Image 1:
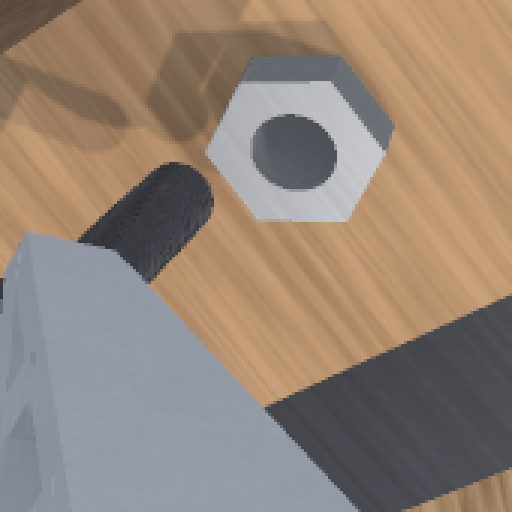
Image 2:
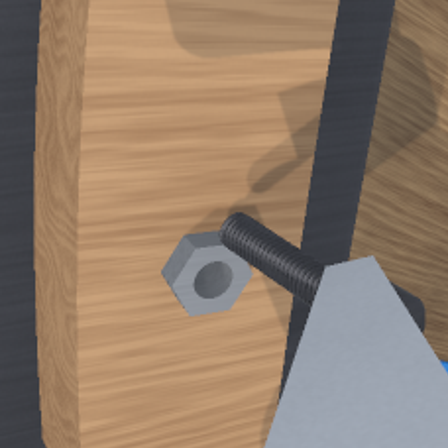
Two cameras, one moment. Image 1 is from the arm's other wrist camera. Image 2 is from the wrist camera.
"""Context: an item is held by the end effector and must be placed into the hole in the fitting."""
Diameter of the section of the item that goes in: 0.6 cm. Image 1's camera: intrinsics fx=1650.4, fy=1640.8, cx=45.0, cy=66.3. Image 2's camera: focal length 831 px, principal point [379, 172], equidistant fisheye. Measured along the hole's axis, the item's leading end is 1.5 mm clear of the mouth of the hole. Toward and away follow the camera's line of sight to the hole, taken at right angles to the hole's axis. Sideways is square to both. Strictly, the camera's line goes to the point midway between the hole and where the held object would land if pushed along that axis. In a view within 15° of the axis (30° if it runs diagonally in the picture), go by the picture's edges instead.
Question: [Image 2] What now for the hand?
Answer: Tilt the item's tail end 8° left and 6° towards the camera, pivoting on its leading end. Move the item 7.7 mm left and 5.8 mm away from the camera. Then push it straight in.
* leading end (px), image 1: [179, 195]
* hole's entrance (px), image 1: [293, 152]
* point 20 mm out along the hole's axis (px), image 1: [237, 293]
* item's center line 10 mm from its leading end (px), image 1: [130, 244]
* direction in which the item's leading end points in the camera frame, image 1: [0.43, -0.30, 0.85]
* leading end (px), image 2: [234, 229]
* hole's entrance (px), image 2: [213, 280]
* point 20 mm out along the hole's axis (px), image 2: [273, 350]
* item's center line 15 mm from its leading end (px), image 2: [297, 272]
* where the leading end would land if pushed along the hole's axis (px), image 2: [230, 225]
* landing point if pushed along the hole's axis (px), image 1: [184, 186]
